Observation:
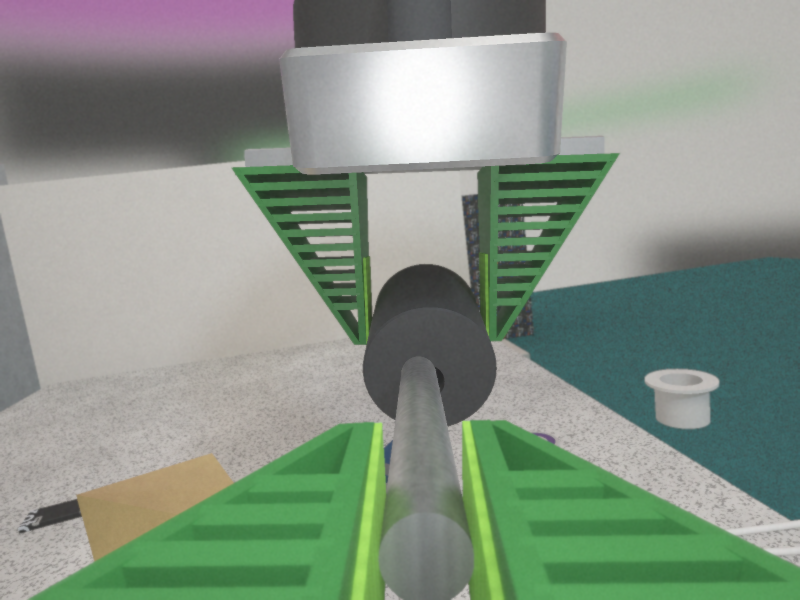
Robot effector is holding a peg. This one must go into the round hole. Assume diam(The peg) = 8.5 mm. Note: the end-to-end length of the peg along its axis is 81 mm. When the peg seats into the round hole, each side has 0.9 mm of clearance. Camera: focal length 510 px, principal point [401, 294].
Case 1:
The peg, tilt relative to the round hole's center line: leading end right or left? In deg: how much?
0°

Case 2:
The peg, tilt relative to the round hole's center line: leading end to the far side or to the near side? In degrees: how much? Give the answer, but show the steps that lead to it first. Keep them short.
Leading end at [418, 373]
50 mm back along its center line: [421, 442]
If it were straight, that would be at [421, 520]
The difference has a component of 71.3 px to the near side
At about 5.55 px/mm, that's 71.3 / 5.55 = 12.8 mm
Its rear end leans asin(12.8 / 50) = 15° that way, so its leading end points to the far side
Answer: 15° to the far side

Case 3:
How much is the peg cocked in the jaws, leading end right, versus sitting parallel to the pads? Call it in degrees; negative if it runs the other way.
0

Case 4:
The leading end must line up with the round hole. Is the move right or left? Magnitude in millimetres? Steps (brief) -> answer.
Leading end at [418, 373], round hole at [425, 382]
Gap along the axis ≈ 8.0 mm
Pushed straight in, it lands at [418, 359]
Its miss has a component of 6.2 px left
Scale that way ≈ 3.79 px/mm
Offset = 6.2 / 3.79 = 1.6 mm
Answer: 1.6 mm right

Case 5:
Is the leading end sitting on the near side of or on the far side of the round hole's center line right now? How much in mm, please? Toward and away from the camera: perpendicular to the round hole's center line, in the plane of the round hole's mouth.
6.5 mm to the near side

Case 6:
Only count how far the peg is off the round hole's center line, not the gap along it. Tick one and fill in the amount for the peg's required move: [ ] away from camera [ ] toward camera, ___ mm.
Away from camera, 6.5 mm
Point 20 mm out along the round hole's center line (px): [427, 423]
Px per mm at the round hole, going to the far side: 3.4
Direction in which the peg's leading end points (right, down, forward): [0.03, -0.05, 1.00]
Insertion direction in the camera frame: [0.02, -0.30, 0.95]
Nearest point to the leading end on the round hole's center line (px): [425, 396]
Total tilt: 15°
